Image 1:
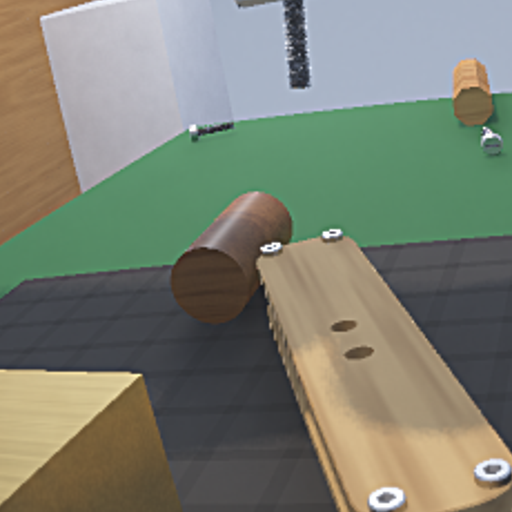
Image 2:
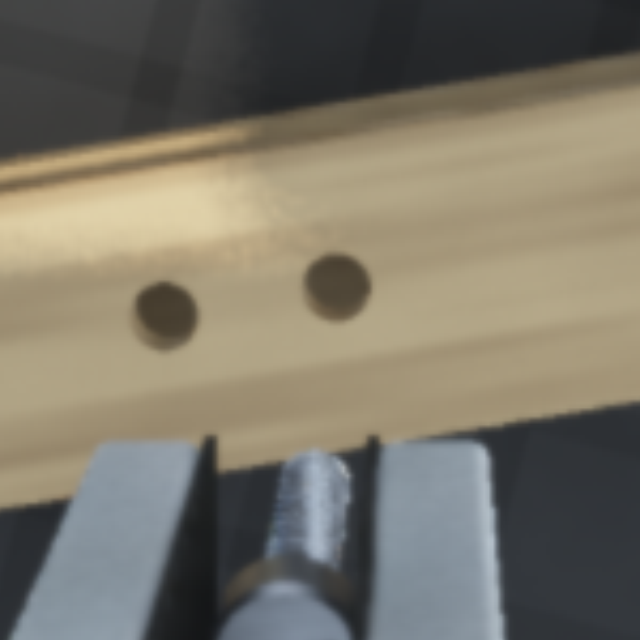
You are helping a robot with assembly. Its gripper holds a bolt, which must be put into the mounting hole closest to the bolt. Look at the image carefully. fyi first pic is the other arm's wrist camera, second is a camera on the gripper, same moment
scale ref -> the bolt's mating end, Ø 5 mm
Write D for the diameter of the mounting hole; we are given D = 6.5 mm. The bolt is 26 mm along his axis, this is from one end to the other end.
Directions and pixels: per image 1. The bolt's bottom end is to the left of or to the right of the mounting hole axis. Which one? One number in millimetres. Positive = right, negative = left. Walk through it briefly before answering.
Tip at (300, 87), mounting hole at (344, 326)
Gap along the axis ≈ 56.6 mm
Pushed straight in, it lands at (344, 325)
Its miss has a component of 1.0 px right
Scale that way ≈ 4.29 px/mm
Offset = 1.0 / 4.29 = 0.2 mm
So: 0.2
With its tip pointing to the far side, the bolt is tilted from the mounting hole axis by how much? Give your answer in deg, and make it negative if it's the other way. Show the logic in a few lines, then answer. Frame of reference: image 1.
If it were straight, the bolt would be seen about 81° from end-on
It's seen about 80° from end-on
Its tail end leans 81 - 80 = 1° to the near side, so its tip points to the far side
So: 1
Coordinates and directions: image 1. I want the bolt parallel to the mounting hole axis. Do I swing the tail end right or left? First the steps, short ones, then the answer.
Tip at (300, 87)
10 mm back along its center line: (296, 41)
If it were straight, that would be at (291, 42)
The difference has a component of 4.5 px right
At about 4.7 px/mm, that's 4.5 / 4.7 = 1.0 mm
Its tail end leans asin(1.0 / 10) = 6° that way, so its tip points left
So: left
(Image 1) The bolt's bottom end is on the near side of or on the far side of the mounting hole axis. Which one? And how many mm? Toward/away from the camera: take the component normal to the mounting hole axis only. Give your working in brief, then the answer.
Image 1: tip at (300, 87), mounting hole at (344, 326)
Image 2: tip at (314, 482), mounting hole at (336, 287)
Let g be the gap along the axis, d the offset away from image 1's camera, and s the offset to the right in image 1
s ≈ 0.2 mm
In image 1 it looks 52.3 mm out along the axis: 0.92 g + 0.39 d = 52.3
In image 2 it looks 0.6 mm across the axis (right is positive): 0.98 d + 0.19 s = 0.6
Solving: g = 56.6 mm, d = 0.6 mm
So: 0.6 mm to the far side
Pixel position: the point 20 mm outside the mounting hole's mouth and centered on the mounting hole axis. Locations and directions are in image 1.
(328, 245)
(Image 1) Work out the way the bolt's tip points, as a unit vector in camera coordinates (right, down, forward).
[0.06, 0.90, 0.42]
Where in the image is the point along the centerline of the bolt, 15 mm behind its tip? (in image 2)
(299, 578)
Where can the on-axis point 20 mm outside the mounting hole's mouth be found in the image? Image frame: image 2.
(327, 343)
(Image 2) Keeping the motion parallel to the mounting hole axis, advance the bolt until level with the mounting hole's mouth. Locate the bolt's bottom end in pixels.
(342, 289)
